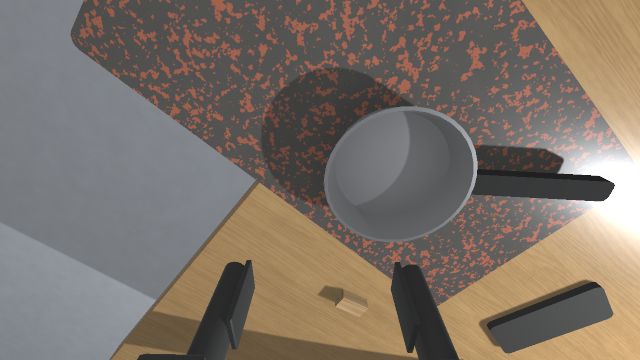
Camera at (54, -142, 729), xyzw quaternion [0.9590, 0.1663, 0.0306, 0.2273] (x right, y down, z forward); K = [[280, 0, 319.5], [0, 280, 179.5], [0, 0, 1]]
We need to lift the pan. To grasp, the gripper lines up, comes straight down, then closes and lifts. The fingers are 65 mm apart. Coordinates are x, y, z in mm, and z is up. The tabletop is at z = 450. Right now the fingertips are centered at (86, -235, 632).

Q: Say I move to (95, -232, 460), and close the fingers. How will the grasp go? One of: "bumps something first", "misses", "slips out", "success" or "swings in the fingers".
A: swings in the fingers

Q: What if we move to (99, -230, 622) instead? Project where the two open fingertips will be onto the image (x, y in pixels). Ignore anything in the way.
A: (285, 258) and (415, 260)

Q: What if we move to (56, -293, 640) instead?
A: (167, 348) and (292, 351)

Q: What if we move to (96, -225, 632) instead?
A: (279, 263) and (421, 265)

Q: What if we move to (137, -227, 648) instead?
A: (363, 318) and (516, 321)
